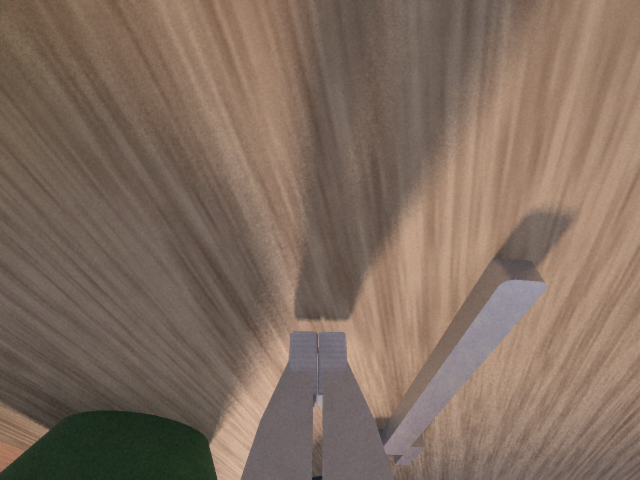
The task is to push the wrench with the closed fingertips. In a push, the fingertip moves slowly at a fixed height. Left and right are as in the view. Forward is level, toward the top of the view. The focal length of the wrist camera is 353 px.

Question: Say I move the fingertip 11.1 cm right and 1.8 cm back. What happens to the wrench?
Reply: It slides, and turns clockwise by about 40° (seen from above).
